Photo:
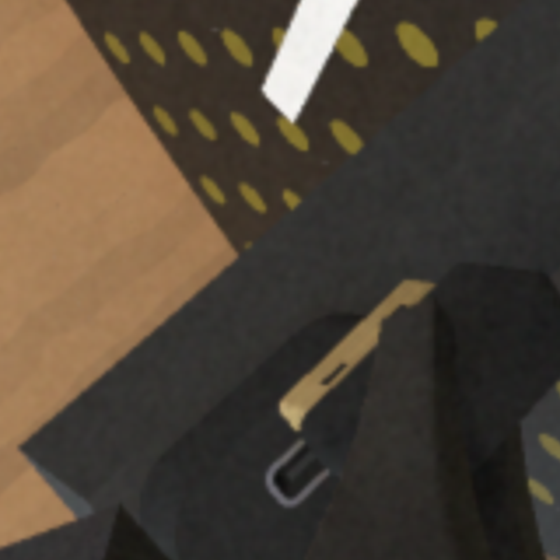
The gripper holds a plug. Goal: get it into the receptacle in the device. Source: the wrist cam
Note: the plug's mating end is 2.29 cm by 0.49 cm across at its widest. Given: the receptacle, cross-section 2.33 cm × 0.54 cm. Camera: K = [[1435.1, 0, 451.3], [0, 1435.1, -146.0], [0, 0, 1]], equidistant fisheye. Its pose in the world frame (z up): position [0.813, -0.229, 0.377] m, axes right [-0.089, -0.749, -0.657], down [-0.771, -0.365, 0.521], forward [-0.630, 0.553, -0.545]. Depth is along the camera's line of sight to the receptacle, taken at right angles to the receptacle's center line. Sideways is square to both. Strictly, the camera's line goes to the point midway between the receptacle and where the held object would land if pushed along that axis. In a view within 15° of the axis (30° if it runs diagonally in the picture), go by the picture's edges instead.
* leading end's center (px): (355, 354)
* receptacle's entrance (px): (337, 435)
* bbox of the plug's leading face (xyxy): [274, 274, 430, 435]
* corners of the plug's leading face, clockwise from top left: (274, 404), (409, 274), (430, 304), (299, 435)
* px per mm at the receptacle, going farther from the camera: 5.9
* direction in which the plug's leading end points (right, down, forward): [-0.56, 0.15, 0.81]
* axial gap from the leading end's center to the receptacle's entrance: 29 mm
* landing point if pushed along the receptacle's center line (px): (240, 315)
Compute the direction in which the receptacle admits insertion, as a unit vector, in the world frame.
[-0.55, 0.84, 0.00]
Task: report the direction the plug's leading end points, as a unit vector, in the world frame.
[-0.58, 0.81, 0.01]
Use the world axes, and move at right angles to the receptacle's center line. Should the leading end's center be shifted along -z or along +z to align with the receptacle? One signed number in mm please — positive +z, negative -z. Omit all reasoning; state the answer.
-1
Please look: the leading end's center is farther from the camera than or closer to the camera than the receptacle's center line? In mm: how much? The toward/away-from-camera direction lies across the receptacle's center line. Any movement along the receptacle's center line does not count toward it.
closer, 21 mm
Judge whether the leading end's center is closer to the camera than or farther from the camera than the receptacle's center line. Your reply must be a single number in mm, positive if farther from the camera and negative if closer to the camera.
-21
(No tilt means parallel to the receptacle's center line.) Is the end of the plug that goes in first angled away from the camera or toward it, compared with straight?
away
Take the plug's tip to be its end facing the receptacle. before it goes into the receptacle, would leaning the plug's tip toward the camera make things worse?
no
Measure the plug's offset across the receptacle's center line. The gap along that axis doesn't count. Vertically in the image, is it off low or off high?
High
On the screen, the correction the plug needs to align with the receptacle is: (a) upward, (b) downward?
(b) downward
